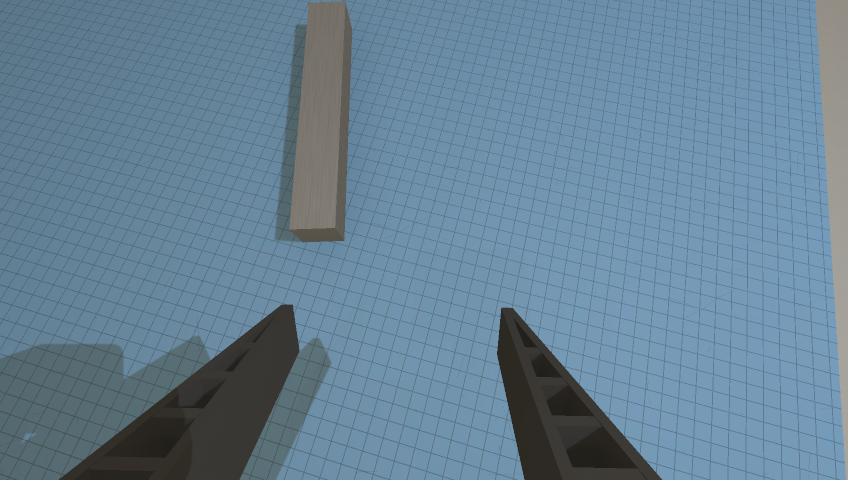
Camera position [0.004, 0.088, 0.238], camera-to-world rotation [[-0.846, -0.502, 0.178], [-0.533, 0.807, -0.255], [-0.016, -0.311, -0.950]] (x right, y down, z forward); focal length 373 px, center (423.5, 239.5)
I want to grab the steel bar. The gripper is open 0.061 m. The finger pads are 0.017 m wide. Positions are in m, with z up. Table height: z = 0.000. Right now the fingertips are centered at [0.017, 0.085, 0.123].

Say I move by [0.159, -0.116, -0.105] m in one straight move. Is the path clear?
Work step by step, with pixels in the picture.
Path of the gripper's tip: [397, 329] to [314, 82]
Height above the table: 0.123 m to 0.018 m
Nothing is in the way.
Answer: Yes
